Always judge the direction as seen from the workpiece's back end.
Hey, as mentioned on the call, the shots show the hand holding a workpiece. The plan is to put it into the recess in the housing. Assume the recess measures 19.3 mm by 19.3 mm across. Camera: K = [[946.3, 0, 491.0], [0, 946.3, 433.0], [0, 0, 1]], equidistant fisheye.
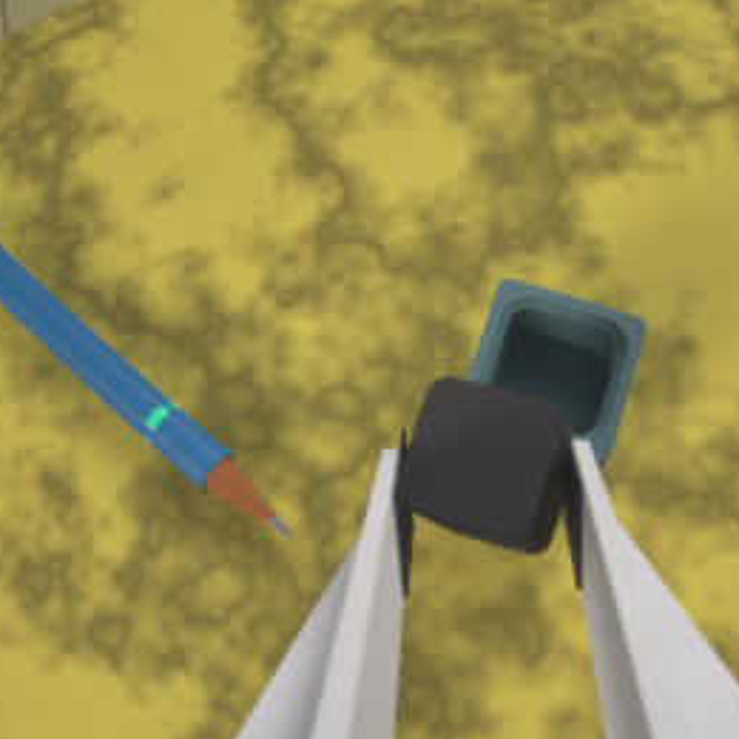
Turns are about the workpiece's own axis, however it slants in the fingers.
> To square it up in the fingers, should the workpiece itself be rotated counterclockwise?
Yes
